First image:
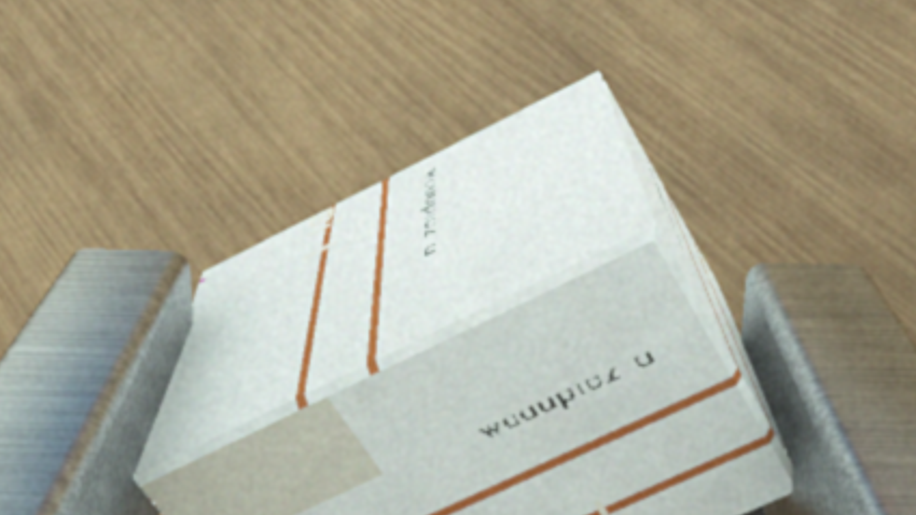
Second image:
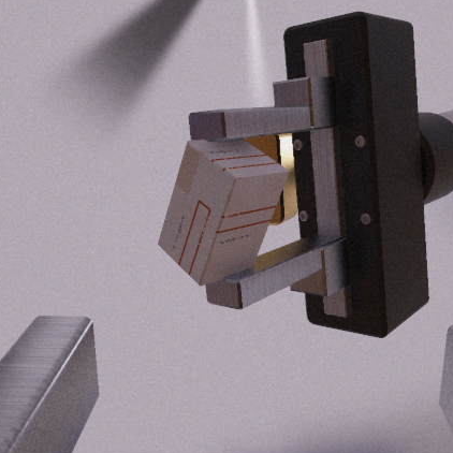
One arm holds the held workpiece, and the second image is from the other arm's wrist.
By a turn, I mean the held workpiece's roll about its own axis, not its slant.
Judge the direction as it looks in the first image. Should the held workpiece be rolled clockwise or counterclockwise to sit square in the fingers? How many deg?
30 deg clockwise

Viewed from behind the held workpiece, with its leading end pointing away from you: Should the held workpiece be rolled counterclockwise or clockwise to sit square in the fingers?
clockwise
